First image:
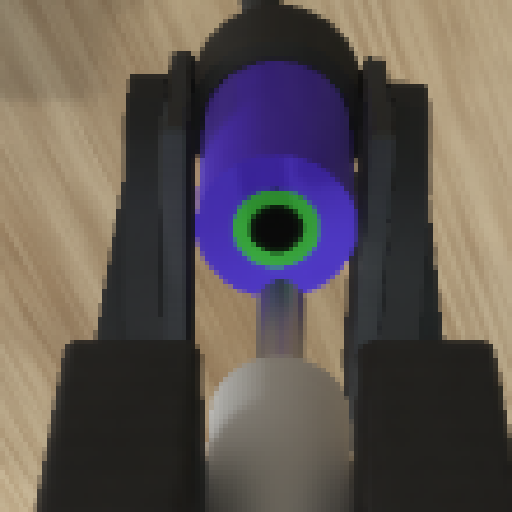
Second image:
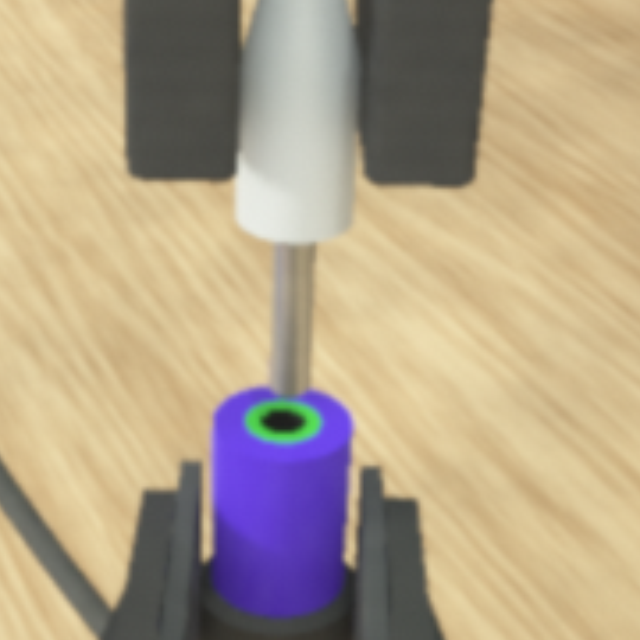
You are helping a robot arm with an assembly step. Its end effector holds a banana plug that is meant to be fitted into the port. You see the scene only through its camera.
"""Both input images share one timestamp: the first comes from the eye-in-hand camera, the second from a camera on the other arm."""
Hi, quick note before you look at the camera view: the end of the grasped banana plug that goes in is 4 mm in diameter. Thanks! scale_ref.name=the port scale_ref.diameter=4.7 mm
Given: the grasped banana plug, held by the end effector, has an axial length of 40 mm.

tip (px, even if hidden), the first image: [280, 297]
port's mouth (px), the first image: [276, 228]
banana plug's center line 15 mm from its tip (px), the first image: [280, 394]
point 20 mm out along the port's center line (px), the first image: [275, 357]
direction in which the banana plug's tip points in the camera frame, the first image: [0.00, -0.60, 0.80]
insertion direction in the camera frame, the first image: [0.00, -0.63, 0.78]
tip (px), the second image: [289, 390]
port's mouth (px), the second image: [283, 421]
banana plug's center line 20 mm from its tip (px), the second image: [295, 197]
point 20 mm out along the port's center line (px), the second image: [289, 240]
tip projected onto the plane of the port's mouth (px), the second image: [287, 440]
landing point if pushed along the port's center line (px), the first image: [280, 262]

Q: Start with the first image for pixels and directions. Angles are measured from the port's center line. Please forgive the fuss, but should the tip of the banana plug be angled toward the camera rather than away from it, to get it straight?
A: Yes

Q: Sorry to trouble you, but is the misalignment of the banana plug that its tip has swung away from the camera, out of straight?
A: Yes

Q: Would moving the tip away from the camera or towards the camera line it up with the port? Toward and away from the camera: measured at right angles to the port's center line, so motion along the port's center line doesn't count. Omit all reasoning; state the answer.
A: towards

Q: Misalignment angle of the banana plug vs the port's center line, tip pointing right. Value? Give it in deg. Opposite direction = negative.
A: 0
